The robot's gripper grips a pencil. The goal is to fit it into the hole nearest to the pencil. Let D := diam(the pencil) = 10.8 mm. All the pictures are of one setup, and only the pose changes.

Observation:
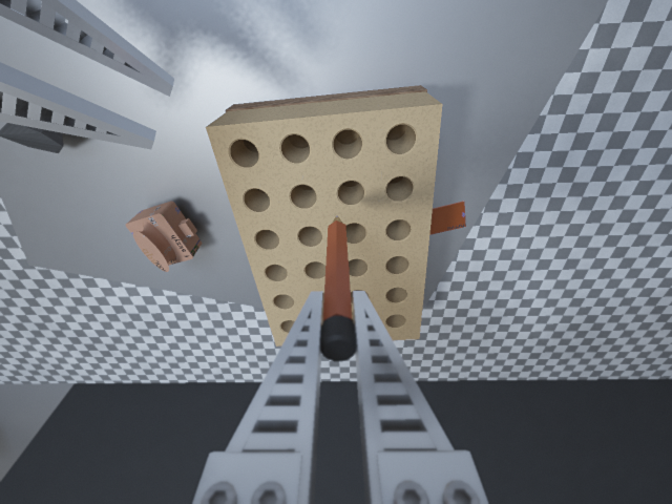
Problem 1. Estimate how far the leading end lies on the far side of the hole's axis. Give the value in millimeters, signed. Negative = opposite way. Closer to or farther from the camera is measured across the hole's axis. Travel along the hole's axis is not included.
3

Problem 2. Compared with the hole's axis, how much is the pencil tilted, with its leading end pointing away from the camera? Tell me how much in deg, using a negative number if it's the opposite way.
7

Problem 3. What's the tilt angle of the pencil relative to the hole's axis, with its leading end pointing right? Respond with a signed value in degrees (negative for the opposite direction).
-1

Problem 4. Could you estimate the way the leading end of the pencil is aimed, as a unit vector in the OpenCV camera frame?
[0.00, -0.48, 0.88]

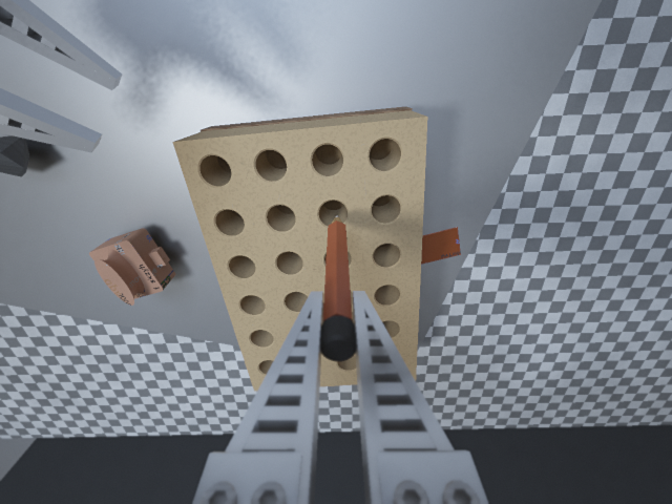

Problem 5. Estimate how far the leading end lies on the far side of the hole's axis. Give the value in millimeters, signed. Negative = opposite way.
1

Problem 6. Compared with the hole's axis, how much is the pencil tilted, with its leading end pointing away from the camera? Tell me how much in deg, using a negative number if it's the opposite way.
0

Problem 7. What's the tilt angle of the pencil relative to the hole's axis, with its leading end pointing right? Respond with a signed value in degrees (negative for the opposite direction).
0

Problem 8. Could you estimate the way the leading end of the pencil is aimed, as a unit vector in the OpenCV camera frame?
[0.00, -0.48, 0.88]

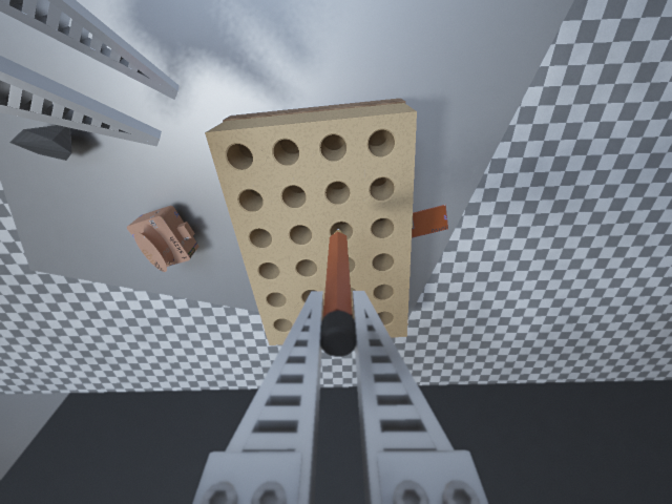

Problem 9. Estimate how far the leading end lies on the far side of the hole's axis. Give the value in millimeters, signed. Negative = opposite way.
7

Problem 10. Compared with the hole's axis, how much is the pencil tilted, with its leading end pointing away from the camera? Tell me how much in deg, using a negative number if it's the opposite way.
10

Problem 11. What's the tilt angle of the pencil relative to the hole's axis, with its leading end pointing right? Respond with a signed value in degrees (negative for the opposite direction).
0

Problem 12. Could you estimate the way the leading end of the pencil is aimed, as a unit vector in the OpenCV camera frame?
[0.01, -0.38, 0.92]

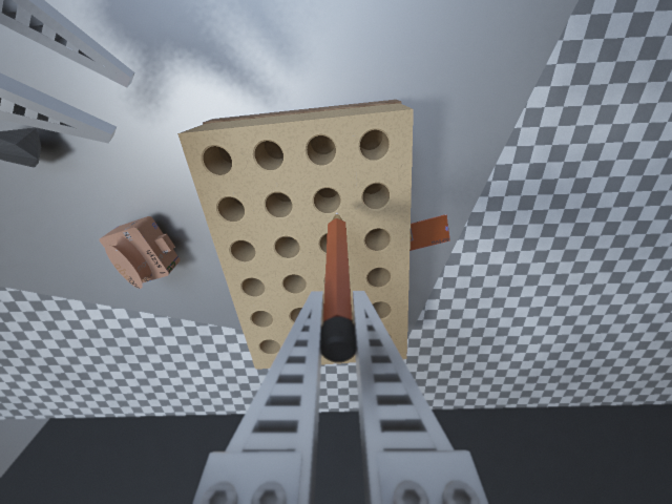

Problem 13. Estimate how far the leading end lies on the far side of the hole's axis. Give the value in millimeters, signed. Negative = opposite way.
1

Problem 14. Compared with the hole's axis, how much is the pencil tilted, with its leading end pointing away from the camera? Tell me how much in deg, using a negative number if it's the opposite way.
0

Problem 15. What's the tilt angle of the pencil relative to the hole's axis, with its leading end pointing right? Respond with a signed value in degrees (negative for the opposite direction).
0

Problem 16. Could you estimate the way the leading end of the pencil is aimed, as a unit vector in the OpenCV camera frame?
[0.00, -0.50, 0.87]

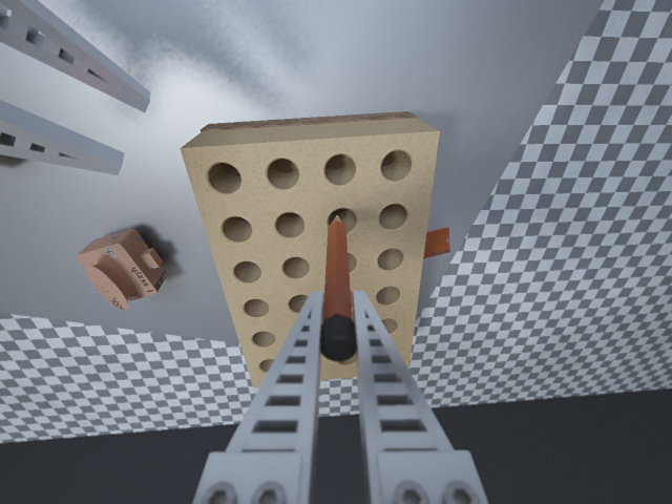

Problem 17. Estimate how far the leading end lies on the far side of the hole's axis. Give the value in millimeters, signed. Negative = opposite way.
-4

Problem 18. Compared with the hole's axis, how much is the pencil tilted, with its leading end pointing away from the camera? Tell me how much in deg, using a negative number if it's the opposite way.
5

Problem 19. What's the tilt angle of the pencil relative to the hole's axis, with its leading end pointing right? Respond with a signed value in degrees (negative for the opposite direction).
4

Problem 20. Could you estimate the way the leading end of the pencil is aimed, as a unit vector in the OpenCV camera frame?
[0.00, -0.48, 0.88]

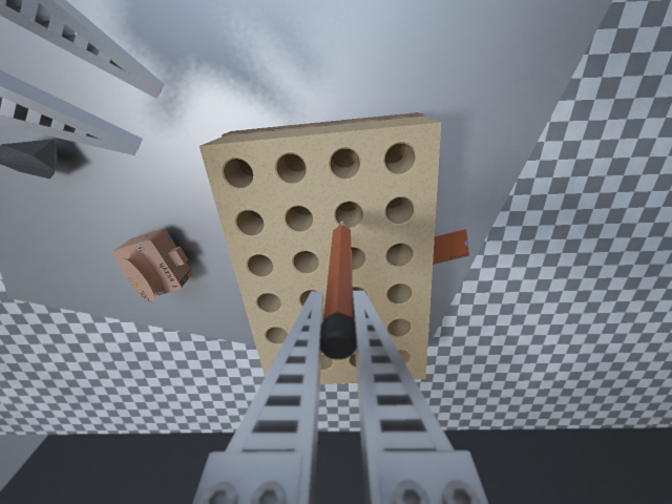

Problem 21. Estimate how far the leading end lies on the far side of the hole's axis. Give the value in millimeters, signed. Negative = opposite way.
1

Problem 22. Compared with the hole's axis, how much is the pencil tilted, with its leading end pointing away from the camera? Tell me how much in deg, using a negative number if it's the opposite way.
2

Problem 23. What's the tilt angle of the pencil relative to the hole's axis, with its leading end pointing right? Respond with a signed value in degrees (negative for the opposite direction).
1

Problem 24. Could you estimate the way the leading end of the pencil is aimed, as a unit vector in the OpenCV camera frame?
[0.03, -0.44, 0.90]

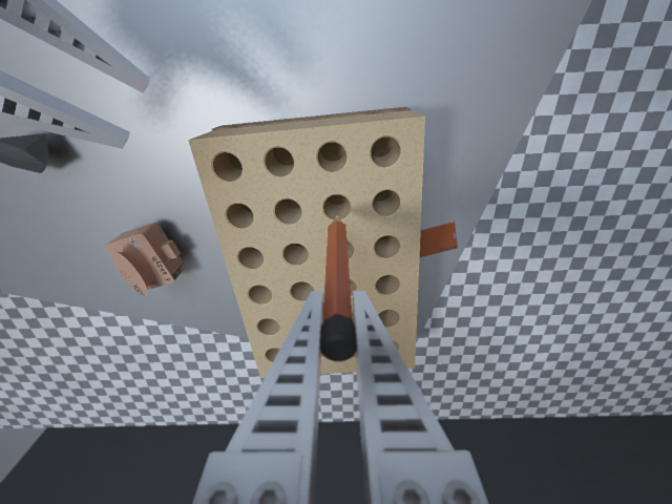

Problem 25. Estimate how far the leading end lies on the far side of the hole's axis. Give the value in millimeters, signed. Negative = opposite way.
0

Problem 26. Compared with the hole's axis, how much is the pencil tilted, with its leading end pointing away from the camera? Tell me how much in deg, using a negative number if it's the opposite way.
0

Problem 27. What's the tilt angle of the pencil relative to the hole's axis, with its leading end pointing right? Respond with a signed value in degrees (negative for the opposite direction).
0

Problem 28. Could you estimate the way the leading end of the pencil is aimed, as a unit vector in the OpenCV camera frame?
[0.00, -0.48, 0.88]

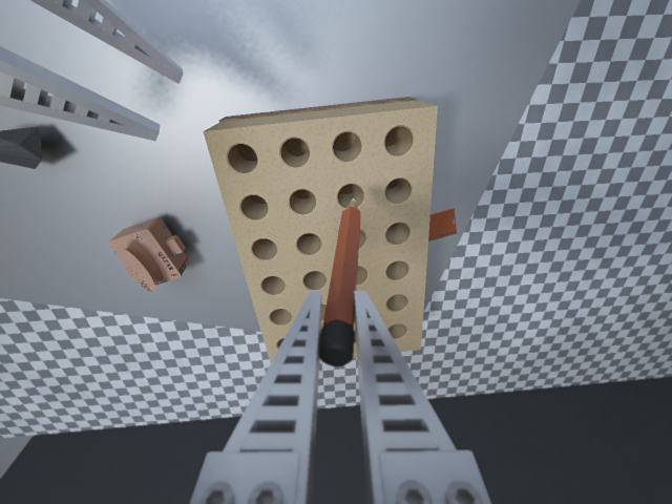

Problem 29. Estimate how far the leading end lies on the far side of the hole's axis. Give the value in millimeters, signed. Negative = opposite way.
-7

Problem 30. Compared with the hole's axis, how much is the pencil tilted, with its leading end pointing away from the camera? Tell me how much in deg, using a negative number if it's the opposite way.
-2

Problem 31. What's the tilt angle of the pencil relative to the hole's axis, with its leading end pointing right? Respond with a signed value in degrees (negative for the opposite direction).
11

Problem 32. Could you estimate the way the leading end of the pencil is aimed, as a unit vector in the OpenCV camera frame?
[0.10, -0.59, 0.80]
